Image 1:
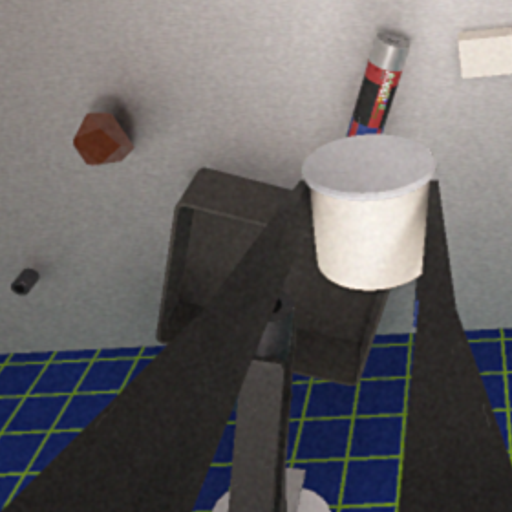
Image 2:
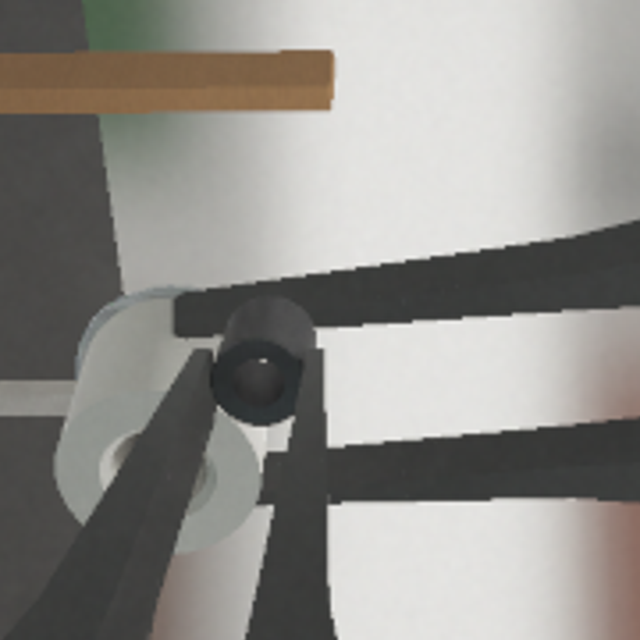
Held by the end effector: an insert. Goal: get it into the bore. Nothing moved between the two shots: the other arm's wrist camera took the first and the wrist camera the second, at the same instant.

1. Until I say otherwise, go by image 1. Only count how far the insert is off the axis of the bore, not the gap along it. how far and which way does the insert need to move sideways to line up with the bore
28.0 mm right

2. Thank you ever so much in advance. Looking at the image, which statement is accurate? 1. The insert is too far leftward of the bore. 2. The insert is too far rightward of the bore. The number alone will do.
1

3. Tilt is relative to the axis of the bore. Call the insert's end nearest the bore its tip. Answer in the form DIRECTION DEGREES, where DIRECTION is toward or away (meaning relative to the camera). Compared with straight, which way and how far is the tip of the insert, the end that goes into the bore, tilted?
toward 4

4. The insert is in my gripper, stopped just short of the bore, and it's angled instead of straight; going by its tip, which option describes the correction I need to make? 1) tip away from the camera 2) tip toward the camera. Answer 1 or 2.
1

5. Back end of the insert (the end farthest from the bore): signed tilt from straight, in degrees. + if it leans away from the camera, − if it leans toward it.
4°

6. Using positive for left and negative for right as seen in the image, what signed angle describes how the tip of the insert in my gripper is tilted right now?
-10°

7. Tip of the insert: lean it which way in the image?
Left

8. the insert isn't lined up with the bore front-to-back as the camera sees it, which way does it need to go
back, away from the camera

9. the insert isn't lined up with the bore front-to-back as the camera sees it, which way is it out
forward, toward the camera

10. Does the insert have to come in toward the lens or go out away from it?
out
